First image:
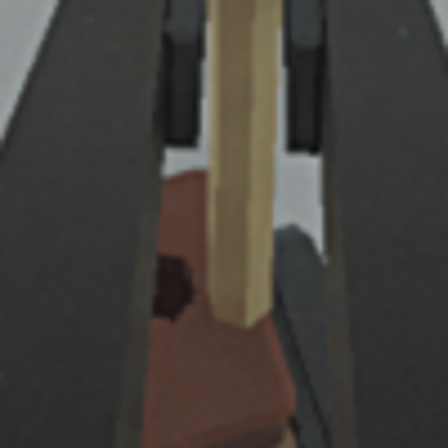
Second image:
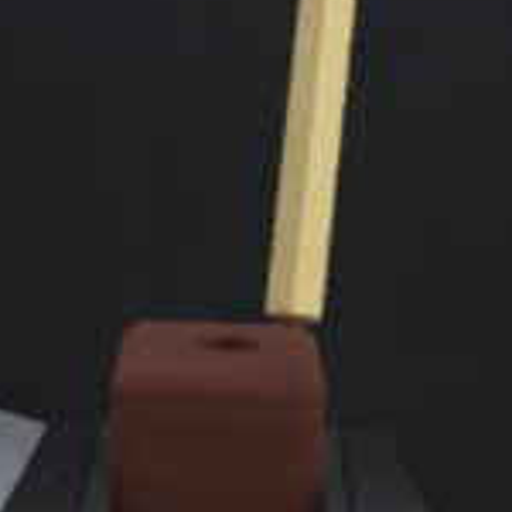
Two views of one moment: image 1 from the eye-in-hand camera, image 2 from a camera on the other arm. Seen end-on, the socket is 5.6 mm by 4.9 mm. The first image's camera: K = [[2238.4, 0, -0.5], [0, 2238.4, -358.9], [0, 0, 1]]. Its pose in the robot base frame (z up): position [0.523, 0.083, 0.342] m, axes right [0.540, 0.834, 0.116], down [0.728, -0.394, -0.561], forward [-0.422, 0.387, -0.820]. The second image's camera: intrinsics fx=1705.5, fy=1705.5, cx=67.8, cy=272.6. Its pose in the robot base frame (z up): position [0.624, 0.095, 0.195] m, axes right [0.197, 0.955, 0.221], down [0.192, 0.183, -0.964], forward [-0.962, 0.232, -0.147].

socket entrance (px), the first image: (162, 286)
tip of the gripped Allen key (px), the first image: (239, 301)
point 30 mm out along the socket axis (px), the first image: (159, 192)
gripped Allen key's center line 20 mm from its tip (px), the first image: (241, 156)
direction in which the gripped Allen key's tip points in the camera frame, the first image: [0.06, 0.71, 0.70]
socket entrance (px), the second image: (228, 343)
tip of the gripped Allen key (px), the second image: (293, 319)
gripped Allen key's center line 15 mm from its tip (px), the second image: (313, 135)
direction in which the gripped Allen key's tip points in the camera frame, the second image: [-0.12, 0.99, -0.10]
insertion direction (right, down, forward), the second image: [-0.01, 0.98, 0.19]
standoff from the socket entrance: 2.9 mm
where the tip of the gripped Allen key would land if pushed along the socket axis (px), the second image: (291, 354)
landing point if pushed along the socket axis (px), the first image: (238, 309)
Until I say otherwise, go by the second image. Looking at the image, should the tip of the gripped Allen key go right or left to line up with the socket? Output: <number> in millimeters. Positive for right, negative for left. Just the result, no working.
-5.2
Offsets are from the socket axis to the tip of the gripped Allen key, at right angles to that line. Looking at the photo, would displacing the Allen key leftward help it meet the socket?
Yes
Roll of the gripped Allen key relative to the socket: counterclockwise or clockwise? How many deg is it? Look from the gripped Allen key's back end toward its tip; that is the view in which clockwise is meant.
6 degrees clockwise
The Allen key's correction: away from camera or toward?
Away from the camera.
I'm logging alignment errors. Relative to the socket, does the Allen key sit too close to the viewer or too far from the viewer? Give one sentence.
It sits too close to the viewer.
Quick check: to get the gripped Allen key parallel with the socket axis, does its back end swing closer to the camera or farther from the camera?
closer
